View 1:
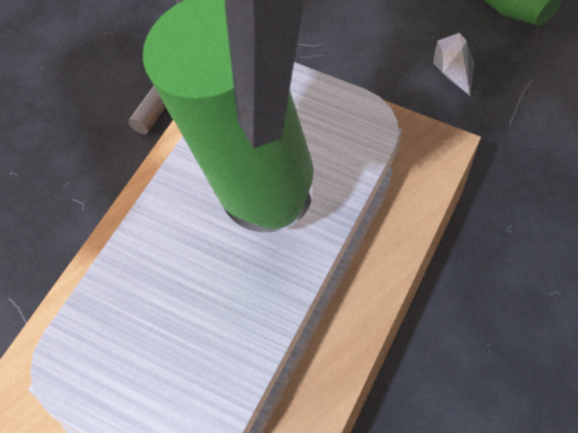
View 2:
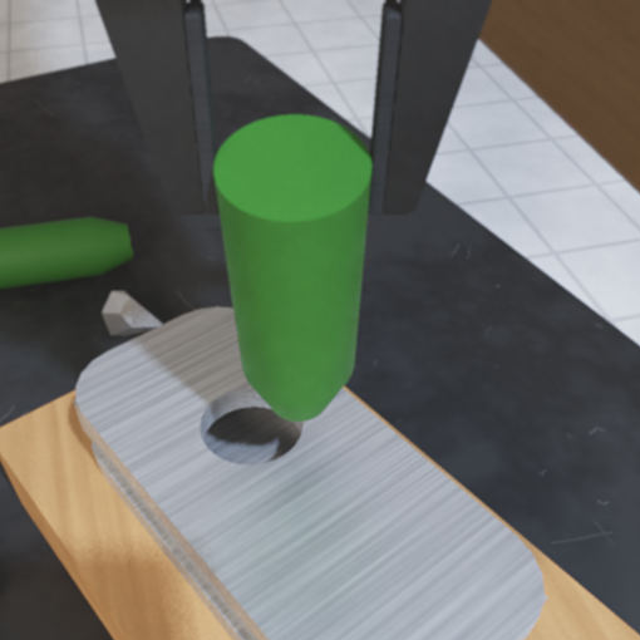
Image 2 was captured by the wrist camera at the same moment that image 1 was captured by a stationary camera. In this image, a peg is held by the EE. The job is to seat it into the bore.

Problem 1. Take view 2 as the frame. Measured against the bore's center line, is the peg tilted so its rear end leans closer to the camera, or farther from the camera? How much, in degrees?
10.2° closer
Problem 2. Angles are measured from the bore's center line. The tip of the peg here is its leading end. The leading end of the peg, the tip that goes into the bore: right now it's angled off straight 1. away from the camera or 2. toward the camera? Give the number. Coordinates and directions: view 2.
1
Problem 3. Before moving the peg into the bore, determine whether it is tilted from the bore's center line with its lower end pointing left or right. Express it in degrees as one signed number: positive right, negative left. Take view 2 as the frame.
1.7
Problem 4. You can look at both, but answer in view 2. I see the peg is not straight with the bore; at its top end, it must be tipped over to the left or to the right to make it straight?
It must be tipped to the right.
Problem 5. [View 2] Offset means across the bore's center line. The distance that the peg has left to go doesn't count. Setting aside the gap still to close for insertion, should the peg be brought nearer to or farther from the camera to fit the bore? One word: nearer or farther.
farther
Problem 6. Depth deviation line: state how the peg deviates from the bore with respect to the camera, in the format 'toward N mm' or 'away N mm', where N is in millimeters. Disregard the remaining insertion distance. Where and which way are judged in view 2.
toward 2.5 mm
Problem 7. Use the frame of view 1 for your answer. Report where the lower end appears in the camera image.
(275, 204)
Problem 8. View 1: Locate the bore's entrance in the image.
(266, 192)
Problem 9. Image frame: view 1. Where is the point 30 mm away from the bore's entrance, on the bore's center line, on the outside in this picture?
(262, 127)
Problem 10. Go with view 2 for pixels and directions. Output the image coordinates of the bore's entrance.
(251, 424)
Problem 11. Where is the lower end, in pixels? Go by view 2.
(298, 395)
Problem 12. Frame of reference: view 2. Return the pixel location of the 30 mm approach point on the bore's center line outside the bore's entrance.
(245, 331)
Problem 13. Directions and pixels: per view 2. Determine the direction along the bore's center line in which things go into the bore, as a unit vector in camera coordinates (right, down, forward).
[0.00, 0.65, 0.76]
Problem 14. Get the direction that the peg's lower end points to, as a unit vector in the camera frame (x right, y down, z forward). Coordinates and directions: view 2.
[0.02, 0.50, 0.87]
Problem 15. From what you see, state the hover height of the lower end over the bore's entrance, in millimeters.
12.6
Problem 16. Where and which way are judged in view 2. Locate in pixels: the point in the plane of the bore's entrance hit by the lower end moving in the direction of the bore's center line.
(298, 430)
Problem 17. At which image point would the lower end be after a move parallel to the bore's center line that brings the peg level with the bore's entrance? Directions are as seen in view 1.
(276, 228)
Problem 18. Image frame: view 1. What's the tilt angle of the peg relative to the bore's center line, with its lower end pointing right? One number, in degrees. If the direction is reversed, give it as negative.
10.1
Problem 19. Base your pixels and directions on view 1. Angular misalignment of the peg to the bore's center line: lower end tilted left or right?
Right
